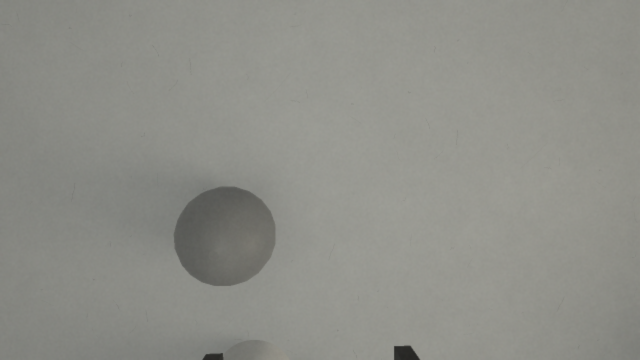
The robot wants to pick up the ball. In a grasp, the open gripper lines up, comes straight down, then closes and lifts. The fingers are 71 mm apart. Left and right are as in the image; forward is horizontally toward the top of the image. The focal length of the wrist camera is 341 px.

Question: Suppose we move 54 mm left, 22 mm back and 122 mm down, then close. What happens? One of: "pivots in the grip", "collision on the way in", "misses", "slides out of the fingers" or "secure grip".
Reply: slides out of the fingers

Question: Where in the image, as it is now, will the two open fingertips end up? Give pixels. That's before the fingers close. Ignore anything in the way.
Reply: (193, 271) and (285, 268)

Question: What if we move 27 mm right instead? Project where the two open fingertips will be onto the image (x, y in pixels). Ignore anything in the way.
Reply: (289, 357) and (457, 350)

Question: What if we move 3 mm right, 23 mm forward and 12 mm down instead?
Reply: (234, 293) and (396, 287)

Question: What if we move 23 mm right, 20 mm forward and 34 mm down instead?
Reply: (283, 275) and (424, 270)

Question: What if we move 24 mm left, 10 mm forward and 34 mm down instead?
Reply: (191, 293) and (332, 288)

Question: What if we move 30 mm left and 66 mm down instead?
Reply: (200, 281) and (318, 277)
